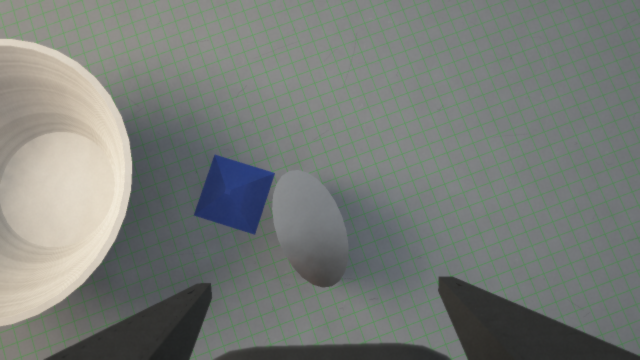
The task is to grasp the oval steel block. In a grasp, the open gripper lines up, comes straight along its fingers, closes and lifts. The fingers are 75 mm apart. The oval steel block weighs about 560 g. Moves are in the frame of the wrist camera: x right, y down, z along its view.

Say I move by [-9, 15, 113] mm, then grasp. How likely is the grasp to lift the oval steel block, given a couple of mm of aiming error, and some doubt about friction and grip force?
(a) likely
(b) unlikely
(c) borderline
c

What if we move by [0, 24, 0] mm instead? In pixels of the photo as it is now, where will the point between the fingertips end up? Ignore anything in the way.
[324, 358]

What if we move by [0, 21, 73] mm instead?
[323, 291]
